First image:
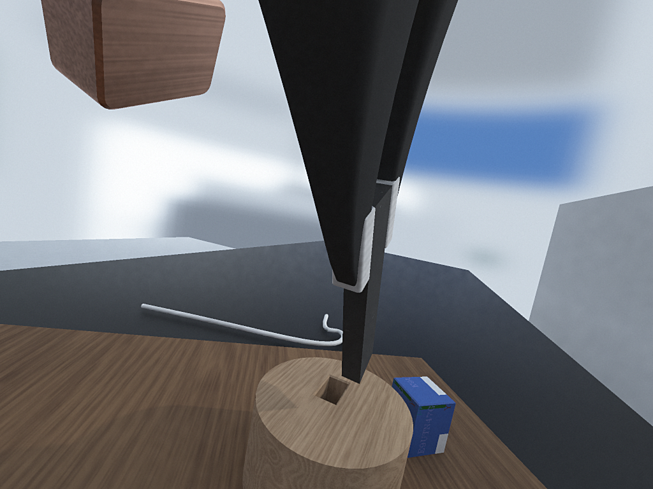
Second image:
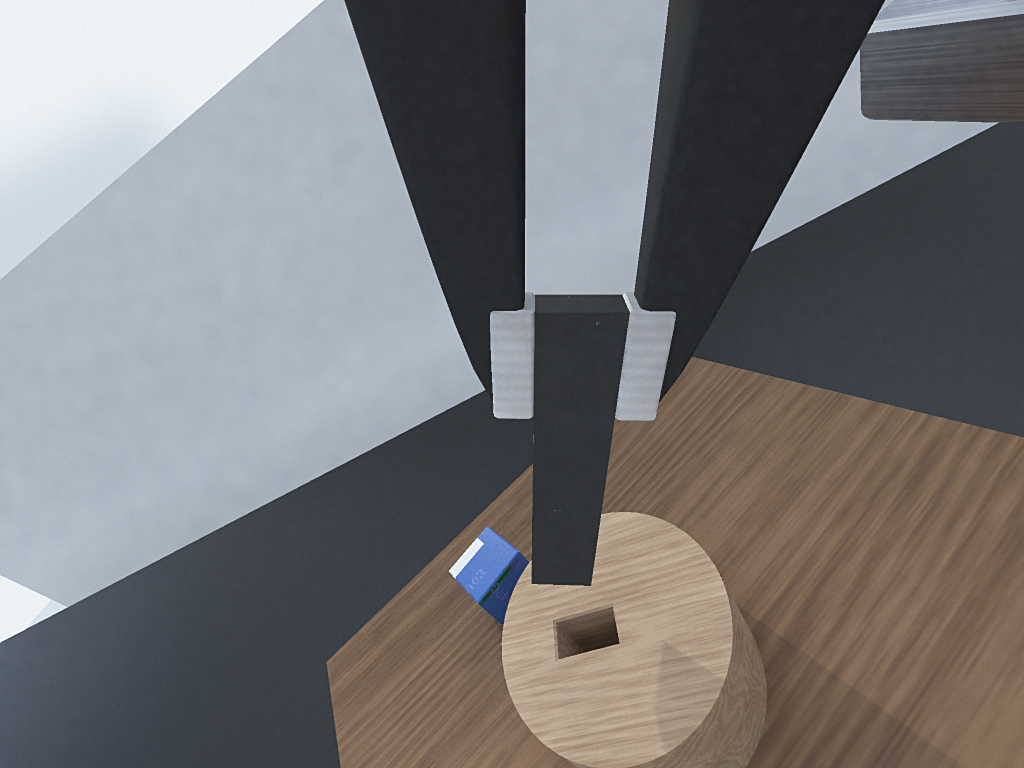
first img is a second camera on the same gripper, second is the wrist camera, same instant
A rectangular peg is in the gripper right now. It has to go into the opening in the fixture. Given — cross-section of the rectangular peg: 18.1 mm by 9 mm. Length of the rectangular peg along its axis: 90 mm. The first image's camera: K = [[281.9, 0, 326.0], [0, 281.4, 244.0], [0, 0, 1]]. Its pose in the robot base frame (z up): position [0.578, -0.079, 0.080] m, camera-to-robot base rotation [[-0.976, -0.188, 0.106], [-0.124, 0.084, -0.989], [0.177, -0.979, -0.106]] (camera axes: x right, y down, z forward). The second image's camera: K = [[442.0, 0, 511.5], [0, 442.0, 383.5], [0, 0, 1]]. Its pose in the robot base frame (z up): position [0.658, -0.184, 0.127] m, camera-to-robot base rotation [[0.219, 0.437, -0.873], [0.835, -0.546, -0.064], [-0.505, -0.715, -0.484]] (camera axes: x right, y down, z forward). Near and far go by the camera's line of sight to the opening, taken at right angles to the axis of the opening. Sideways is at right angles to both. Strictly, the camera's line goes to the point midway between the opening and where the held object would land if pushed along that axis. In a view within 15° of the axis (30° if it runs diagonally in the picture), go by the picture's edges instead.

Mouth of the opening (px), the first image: (332, 388)
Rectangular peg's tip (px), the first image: (357, 364)
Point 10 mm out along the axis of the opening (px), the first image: (336, 370)
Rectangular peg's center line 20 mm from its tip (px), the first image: (359, 337)
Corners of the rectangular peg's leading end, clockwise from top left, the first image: (355, 346), (372, 353), (359, 384), (341, 375)
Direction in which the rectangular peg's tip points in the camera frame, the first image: [0.02, 0.83, 0.55]
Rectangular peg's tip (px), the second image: (560, 571)
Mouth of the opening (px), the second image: (585, 631)
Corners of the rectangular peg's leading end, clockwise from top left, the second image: (531, 557), (588, 559), (591, 585), (531, 584)
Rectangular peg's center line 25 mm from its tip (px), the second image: (564, 518)
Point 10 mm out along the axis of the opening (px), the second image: (571, 617)
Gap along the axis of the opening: 17.9 mm
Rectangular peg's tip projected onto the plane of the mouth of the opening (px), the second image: (584, 599)
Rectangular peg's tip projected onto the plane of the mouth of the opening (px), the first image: (350, 397)
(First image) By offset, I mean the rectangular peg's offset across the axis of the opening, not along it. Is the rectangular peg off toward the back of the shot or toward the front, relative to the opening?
Toward the front
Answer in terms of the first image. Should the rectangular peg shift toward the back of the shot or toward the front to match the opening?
Toward the back
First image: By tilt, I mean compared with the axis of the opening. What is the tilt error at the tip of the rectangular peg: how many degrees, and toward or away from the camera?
29° away from the camera
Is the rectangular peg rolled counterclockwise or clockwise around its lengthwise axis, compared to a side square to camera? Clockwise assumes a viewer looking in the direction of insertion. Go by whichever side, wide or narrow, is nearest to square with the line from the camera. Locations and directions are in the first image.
Clockwise
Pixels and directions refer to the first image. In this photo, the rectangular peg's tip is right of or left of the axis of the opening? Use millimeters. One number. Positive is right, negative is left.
9.7
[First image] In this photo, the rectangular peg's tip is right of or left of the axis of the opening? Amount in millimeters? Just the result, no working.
9.7 mm right
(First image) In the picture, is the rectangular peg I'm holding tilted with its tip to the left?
No
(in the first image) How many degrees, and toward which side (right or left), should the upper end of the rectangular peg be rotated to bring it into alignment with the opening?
5° to the right
